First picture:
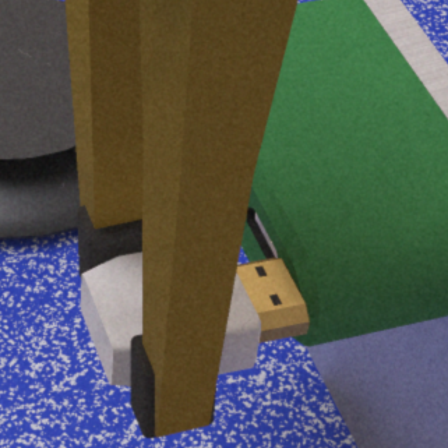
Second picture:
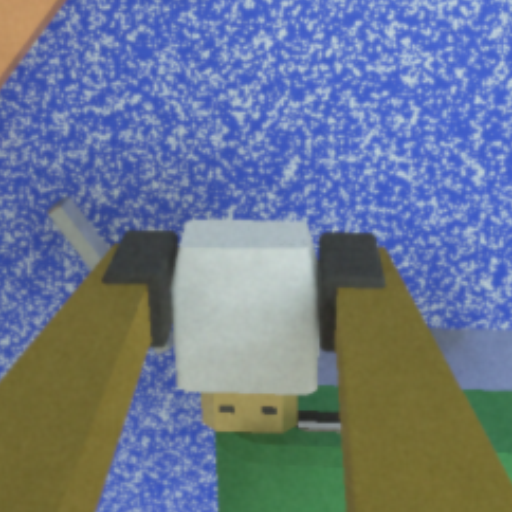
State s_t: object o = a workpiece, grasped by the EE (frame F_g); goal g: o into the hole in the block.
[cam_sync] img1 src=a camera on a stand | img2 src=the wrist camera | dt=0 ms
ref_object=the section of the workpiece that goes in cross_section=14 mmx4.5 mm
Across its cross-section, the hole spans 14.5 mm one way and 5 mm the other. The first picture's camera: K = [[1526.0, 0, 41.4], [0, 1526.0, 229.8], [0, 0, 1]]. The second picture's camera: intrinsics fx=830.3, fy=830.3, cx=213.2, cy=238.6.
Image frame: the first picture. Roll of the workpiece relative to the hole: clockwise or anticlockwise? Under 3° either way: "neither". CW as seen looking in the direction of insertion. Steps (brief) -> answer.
Across its tip, its midline runs from (276, 259) to (310, 323)
Matched to the hole, that would run from (276, 259) to (310, 323)
So it's rolled about 0°
So: neither
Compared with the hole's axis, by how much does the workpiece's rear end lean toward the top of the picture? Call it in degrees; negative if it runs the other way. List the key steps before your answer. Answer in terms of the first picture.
Tip at (292, 290)
30 mm back along its center line: (104, 327)
If it were straight, that would be at (104, 330)
The difference has a component of 3.7 px toward the top of the picture
At about 6.71 px/mm, that's 3.7 / 6.71 = 0.6 mm
Its rear end leans asin(0.6 / 30) = 1° that way, so its tip points toward the bottom of the picture
So: 1
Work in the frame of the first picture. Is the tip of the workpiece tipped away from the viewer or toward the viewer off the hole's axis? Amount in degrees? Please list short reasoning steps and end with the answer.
If it were straight, the workpiece would be seen about 72° from end-on
It's seen about 70° from end-on
Its rear end leans 72 - 70 = 2° toward the viewer, so its tip points away from the viewer
So: away, 2°
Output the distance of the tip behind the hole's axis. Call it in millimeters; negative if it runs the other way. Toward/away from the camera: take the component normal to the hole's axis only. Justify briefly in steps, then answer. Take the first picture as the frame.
The first picture: tip at (292, 290), hole at (263, 239)
The second picture: tip at (249, 423), hole at (336, 421)
Let g be the gap along the axis, d the offset away from the first picture's camera, and s the offset downward in the first picture
s ≈ 8.7 mm
In the first picture it looks -2.8 mm out along the axis: 0.95 g + 0.3 d - 0.01 s = -2.8
In the second picture it looks -12.8 mm across the axis (right is positive): 0.62 d - 0.78 s = -12.8
Solving: g = 0.2 mm, d = -9.7 mm
So: -9.7
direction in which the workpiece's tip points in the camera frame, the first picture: [0.97, -0.17, 0.19]
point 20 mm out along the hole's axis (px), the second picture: (340, 303)
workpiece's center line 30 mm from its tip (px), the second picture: (245, 242)
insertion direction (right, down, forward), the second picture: [0.03, 0.91, 0.41]
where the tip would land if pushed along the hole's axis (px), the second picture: (249, 424)
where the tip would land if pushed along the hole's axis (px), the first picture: (294, 290)
